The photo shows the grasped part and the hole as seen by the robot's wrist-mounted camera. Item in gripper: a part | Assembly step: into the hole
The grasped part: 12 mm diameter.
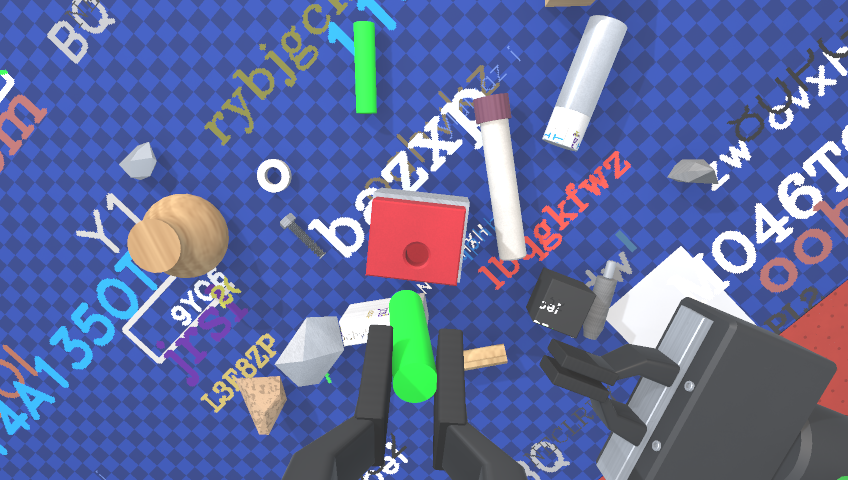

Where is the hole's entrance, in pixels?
(416, 255)

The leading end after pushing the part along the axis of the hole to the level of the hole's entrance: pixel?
(419, 256)

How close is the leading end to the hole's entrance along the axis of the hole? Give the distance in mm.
Can't tell exactly from nearly end-on: roughly 76 to 104 mm. A look from the side would settle it.

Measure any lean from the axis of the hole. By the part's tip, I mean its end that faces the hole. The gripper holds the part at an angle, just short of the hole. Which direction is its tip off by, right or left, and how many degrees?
Left, 8 degrees

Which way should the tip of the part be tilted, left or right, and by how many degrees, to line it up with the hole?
Right, 8 degrees

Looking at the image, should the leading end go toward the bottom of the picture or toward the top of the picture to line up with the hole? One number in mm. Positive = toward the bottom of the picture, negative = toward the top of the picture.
-0.7

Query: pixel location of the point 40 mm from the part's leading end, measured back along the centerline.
(413, 364)

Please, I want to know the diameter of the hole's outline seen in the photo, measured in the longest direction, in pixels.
23 px

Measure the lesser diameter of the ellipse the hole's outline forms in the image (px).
23 px

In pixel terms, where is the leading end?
(405, 305)

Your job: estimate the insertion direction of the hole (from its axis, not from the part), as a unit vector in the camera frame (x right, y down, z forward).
[0.06, -0.18, 0.98]

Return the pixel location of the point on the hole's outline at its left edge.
(405, 255)

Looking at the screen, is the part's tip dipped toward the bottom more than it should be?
No

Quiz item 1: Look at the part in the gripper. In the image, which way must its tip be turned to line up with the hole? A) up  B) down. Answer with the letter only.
B

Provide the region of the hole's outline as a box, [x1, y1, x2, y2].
[405, 244, 428, 267]
